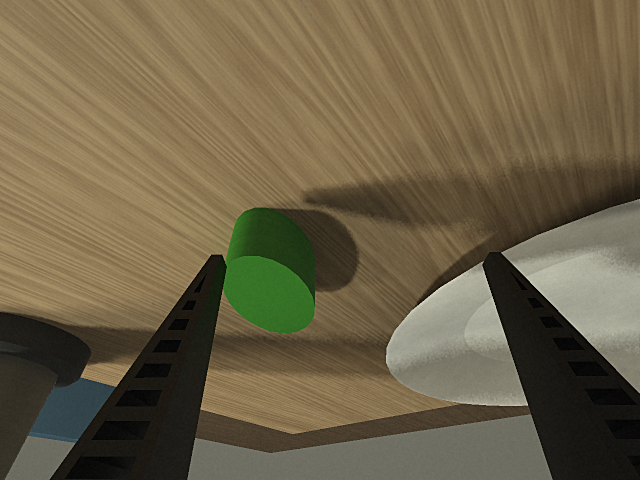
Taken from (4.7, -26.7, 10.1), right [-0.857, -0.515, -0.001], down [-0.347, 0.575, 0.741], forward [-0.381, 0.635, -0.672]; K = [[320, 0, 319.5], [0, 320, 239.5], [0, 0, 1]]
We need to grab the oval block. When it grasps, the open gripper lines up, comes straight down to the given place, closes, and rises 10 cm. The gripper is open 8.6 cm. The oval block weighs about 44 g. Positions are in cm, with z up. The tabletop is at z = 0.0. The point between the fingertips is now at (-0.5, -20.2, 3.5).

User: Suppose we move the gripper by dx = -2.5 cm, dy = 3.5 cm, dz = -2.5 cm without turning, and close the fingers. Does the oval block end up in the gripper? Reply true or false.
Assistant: false
